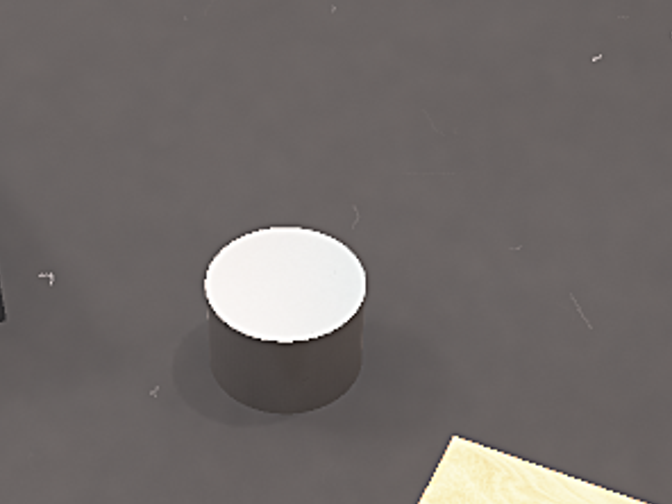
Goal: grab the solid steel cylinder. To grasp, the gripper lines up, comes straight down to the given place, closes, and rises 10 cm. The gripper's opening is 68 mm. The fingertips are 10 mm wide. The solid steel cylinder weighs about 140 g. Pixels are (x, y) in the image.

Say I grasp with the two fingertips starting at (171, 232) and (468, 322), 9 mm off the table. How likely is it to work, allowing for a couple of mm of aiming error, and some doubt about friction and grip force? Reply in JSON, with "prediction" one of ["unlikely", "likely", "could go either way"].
{"prediction": "unlikely"}
